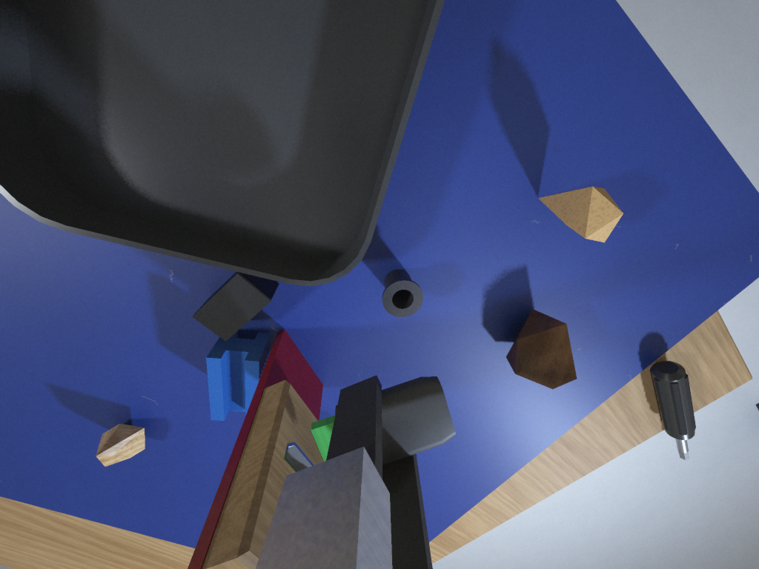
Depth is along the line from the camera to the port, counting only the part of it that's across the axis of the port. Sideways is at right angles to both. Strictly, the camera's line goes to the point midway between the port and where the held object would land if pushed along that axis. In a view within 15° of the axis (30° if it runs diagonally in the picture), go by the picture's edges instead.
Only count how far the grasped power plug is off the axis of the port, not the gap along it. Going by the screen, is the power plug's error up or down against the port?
The error is up on the screen.

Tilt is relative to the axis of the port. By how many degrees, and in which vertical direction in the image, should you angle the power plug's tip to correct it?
2° down

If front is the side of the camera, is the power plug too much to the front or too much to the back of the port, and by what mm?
Too much to the back, 3.1 mm.

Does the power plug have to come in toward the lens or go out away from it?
in

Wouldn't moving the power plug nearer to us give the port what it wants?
Yes

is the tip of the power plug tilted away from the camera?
no

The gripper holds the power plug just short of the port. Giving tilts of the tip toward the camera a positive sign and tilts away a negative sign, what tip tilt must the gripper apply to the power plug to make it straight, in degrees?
-9°

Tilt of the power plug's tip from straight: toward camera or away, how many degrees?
Toward, 9°
